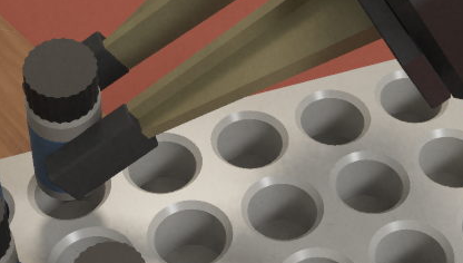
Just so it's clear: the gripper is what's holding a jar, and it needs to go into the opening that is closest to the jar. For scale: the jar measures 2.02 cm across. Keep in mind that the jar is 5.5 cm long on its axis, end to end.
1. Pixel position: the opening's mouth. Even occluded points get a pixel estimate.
(69, 187)

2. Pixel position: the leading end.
(69, 173)

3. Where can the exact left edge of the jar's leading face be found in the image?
(42, 178)

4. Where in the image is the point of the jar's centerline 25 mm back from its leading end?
(65, 129)

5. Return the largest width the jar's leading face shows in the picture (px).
55

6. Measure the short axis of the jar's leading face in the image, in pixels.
46

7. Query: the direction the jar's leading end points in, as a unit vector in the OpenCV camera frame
[-0.13, 0.63, 0.77]

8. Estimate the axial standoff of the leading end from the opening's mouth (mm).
12.6

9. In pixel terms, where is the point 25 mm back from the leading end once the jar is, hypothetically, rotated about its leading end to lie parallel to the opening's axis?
(61, 116)

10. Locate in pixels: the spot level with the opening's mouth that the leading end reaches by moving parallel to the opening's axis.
(73, 200)

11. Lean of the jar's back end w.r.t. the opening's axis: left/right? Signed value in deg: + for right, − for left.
2

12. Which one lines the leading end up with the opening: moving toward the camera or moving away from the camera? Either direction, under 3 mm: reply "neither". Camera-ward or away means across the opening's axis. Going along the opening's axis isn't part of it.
away

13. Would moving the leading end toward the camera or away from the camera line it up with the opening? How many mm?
5.5 mm away

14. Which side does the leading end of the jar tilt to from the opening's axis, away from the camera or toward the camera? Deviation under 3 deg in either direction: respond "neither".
away

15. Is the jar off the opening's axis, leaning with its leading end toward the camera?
no
